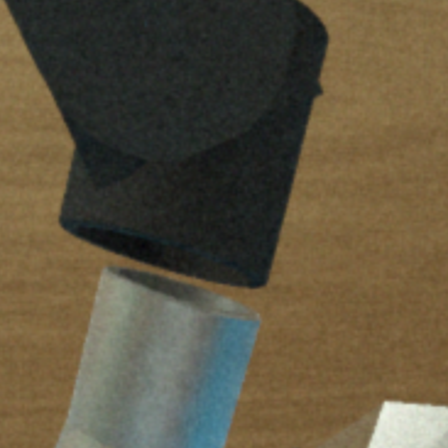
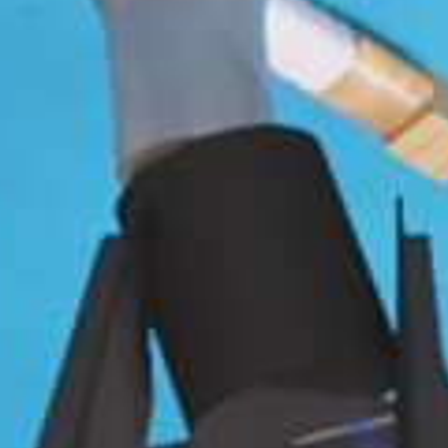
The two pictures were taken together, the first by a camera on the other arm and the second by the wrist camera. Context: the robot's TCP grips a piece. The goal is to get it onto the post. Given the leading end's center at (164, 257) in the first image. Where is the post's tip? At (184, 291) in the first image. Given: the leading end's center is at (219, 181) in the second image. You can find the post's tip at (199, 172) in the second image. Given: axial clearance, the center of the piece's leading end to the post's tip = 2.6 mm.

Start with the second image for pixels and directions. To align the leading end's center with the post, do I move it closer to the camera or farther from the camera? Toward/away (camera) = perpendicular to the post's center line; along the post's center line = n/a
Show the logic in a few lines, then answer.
The second image: leading end at (219, 181), post at (199, 172)
The first image: leading end at (164, 257), post at (184, 291)
Let g be the gap along the axis, d the offset away from the second image's camera, and s the offset to the right in the second image
s ≈ 1.9 mm
In the second image it looks 1.1 mm out along the axis: 0.9 g + 0.44 d = 1.1
In the first image it looks -2.9 mm across the axis (right is positive): 0.99 d - 0.12 s = -2.9
Solving: g = 2.5 mm, d = -2.7 mm
Final answer: Farther
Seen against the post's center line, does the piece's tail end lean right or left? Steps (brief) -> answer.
Leading end at (219, 181)
20 mm back along its center line: (281, 354)
If it were straight, that would be at (237, 362)
The difference has a component of 44.7 px right
At about 10.12 px/mm, that's 44.7 / 10.12 = 4.4 mm
Its tail end leans asin(4.4 / 20) = 13° that way, so its leading end points left
Final answer: Right
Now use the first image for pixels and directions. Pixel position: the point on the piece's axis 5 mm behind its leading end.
(175, 210)
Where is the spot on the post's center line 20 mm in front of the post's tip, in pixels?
(236, 94)
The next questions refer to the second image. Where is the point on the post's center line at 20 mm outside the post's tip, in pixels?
(216, 350)
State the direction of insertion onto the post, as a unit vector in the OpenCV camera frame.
[-0.12, -0.92, 0.37]
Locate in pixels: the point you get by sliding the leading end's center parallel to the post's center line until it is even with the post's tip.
(216, 158)
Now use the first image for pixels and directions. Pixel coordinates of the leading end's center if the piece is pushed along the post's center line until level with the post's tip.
(158, 281)
